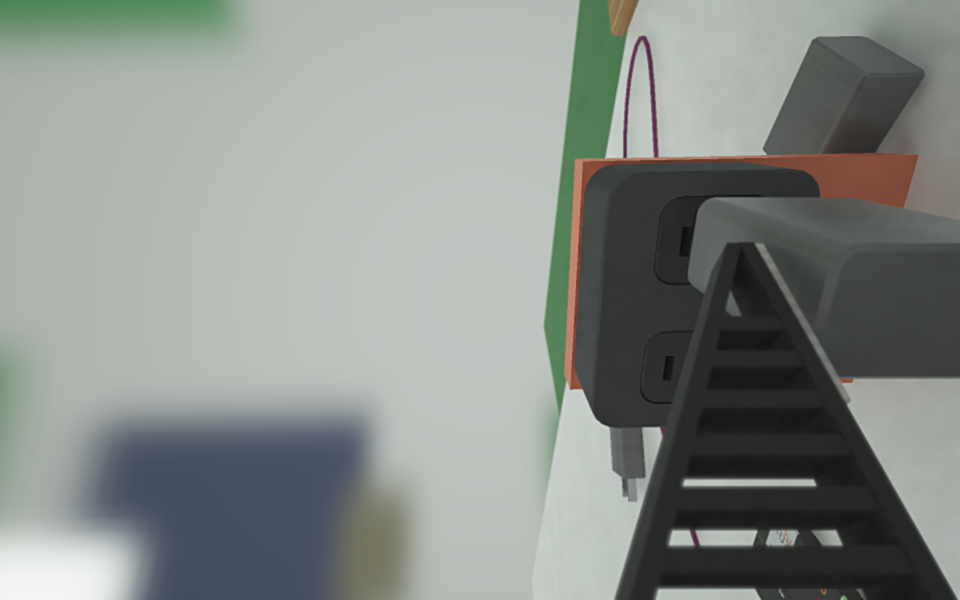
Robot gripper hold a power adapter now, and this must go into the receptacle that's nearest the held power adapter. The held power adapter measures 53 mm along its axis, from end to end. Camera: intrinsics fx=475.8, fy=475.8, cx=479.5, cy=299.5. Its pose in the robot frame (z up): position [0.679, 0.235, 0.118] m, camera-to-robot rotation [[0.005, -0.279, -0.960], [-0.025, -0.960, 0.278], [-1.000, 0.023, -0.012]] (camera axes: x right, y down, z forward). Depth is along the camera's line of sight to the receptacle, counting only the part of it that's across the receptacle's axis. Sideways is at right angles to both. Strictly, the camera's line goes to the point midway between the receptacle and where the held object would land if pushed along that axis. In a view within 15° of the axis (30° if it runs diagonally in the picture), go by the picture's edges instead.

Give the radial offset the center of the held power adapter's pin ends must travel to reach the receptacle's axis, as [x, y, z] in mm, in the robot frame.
[-2.8, -3.8, 0.0]
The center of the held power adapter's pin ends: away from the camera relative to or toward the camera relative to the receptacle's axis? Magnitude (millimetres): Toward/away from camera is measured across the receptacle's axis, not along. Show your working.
Tip at (724, 224), receptacle at (712, 241)
Gap along the axis ≈ 3.8 mm
Pushed straight in, it lands at (715, 221)
Its miss has a component of 7.8 px toward the camera
Scale that way ≈ 4.05 px/mm
Offset = 7.8 / 4.05 = 1.9 mm
Answer: 1.9 mm toward
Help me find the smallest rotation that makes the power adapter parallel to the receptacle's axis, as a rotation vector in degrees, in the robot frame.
[1, 1, 0]
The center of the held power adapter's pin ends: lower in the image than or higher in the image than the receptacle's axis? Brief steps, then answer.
Tip at (724, 224), receptacle at (712, 241)
Gap along the axis ≈ 3.8 mm
Pushed straight in, it lands at (715, 221)
Its miss has a component of 20.0 px up in the image
Scale that way ≈ 4.63 px/mm
Offset = 20.0 / 4.63 = 4.3 mm
Answer: higher
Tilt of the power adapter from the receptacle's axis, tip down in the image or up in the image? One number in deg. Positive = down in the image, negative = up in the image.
0
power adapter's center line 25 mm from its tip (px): (794, 253)
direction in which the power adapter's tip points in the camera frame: [0.00, -0.35, 0.94]
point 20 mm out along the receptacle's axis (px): (762, 265)
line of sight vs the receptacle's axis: 30°
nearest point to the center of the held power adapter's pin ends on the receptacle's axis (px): (721, 245)
